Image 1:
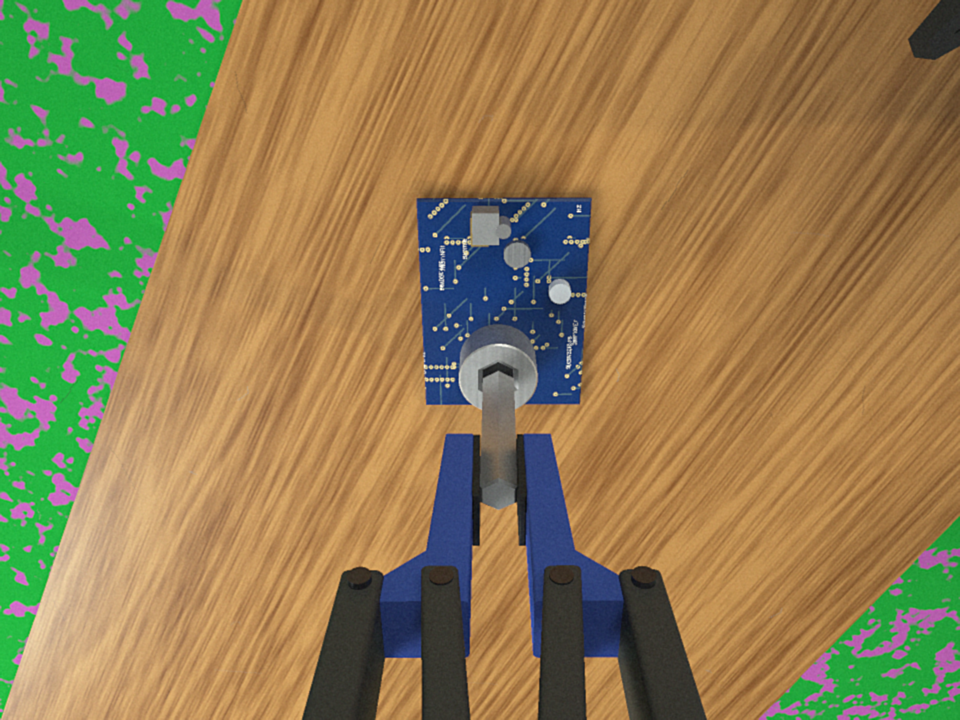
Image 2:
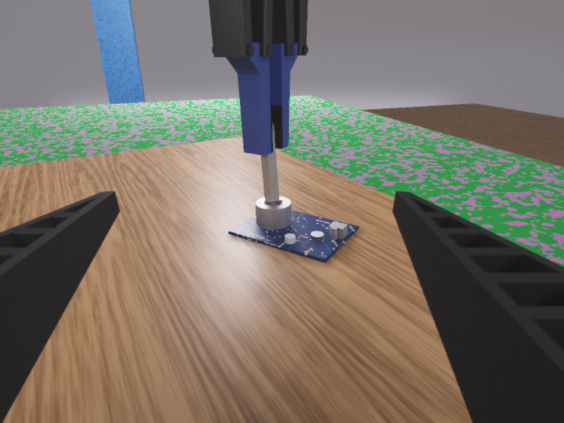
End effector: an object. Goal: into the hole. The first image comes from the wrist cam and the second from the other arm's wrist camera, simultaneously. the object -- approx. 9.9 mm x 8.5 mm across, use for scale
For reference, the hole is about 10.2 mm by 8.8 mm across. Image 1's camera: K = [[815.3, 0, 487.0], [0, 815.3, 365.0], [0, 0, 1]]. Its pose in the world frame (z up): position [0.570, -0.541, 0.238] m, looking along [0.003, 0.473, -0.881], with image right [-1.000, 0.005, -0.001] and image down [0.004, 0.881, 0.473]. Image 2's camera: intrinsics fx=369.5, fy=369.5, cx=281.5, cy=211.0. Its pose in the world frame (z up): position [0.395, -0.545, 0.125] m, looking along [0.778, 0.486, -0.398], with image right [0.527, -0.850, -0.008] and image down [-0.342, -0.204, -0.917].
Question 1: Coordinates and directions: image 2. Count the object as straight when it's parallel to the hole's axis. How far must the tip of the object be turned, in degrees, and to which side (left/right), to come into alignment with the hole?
4 degrees, left
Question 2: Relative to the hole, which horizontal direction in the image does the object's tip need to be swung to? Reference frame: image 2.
Left
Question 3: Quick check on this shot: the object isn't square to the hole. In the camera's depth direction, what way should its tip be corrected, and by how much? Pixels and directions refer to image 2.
Away from the camera, 3°
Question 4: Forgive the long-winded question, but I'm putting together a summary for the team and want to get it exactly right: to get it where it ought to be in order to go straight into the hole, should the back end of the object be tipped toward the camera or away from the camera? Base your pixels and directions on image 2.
Toward
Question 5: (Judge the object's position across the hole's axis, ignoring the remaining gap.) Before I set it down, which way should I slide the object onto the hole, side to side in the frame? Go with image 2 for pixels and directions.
Right
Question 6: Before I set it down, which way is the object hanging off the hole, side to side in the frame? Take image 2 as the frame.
Left
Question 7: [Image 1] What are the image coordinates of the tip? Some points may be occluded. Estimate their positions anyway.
[498, 384]
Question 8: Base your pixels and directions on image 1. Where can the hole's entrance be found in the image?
[498, 379]
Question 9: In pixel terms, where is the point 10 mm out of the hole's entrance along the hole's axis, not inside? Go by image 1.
[498, 398]
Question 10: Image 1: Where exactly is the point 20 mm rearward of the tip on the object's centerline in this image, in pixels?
[498, 428]
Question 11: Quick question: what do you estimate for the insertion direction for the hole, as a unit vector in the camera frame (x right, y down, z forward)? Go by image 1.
[0.00, -0.47, 0.88]
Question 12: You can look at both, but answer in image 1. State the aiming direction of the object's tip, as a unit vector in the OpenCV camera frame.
[0.01, -0.54, 0.84]
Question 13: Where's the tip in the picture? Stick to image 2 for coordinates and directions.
[272, 200]
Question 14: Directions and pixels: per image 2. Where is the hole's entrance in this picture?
[273, 202]
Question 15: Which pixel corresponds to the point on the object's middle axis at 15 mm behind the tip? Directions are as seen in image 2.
[270, 176]
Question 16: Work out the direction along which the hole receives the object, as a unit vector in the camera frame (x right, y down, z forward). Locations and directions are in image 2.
[0.01, 0.92, 0.40]
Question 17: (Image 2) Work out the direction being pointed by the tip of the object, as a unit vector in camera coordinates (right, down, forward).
[0.07, 0.93, 0.35]
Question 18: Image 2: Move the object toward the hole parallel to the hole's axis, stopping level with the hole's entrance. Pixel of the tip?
[272, 202]
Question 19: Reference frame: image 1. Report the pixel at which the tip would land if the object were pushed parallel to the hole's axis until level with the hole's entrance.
[498, 382]
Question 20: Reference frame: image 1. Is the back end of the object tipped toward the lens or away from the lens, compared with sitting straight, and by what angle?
Away from the lens, 5°
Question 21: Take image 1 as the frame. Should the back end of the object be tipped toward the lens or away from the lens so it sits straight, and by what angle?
Toward the lens, 5°
